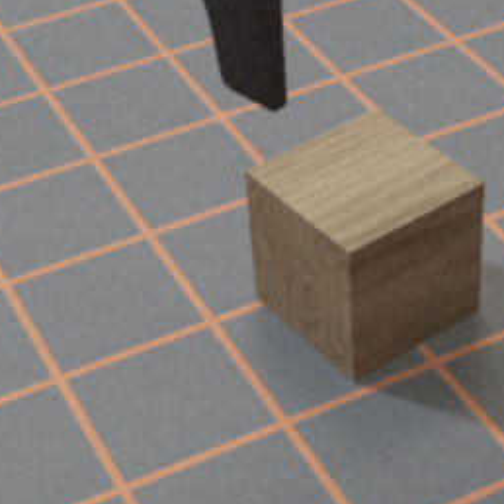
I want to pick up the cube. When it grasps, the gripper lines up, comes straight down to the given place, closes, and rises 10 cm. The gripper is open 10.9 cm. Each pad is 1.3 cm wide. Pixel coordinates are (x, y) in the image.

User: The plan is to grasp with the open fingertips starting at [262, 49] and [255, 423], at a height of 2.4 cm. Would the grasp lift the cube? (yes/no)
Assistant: no
